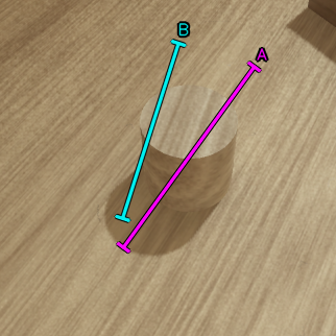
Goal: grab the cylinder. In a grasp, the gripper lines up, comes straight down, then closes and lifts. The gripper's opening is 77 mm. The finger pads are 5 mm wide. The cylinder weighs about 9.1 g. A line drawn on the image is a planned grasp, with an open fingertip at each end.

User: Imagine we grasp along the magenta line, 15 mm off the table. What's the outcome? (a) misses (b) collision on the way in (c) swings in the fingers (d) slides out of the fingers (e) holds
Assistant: e
